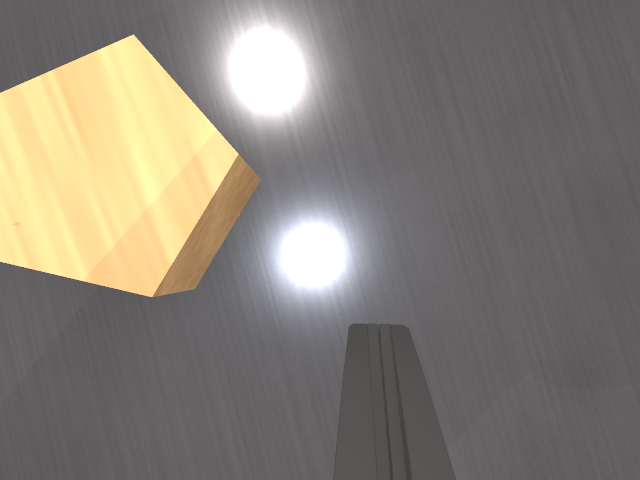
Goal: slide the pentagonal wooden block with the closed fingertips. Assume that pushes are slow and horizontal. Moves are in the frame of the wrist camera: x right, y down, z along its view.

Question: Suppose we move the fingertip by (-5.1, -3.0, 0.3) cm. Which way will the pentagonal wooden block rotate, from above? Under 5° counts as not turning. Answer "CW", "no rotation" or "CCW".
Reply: no rotation
